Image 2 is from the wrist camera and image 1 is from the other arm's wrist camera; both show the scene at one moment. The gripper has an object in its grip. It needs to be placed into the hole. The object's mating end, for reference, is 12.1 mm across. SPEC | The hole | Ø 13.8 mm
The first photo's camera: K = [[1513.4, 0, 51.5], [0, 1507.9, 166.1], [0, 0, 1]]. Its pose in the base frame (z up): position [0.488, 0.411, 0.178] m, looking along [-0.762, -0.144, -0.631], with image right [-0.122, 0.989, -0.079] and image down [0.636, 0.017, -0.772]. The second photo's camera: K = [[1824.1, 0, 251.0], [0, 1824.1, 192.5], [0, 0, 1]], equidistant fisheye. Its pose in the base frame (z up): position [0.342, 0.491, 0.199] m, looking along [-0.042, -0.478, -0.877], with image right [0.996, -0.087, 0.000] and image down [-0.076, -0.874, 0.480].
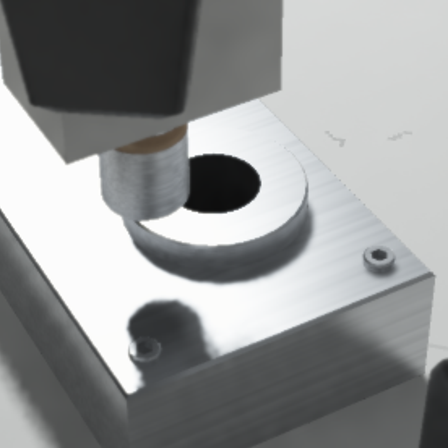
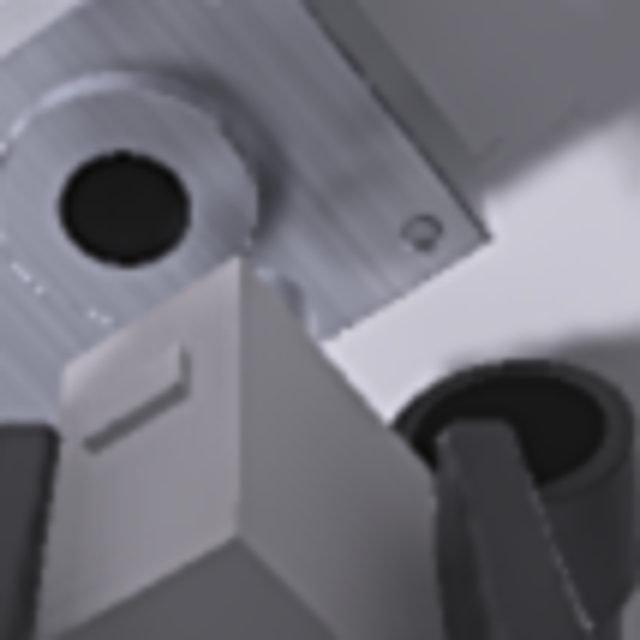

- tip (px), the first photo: (145, 193)
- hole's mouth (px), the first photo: (213, 183)
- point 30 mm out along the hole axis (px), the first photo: (210, 9)
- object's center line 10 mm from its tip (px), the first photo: (142, 135)
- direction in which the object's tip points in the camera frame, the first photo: [0.08, 0.77, 0.63]
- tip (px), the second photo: (252, 316)
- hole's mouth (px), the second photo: (124, 210)
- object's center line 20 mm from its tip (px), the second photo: (252, 435)
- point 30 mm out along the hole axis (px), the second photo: (104, 378)
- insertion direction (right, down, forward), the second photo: [0.00, -0.48, 0.88]
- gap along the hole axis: 8 mm
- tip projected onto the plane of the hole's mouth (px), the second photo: (252, 273)
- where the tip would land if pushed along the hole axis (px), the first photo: (147, 238)
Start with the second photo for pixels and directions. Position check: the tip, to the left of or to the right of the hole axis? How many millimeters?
13 mm right
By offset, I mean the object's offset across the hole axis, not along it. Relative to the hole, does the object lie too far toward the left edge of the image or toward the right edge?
It lies too far toward the right edge.
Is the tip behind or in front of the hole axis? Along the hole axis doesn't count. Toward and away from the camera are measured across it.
behind
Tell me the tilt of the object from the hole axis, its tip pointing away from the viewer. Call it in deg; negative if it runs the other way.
0
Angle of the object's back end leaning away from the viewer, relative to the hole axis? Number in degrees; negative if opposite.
0
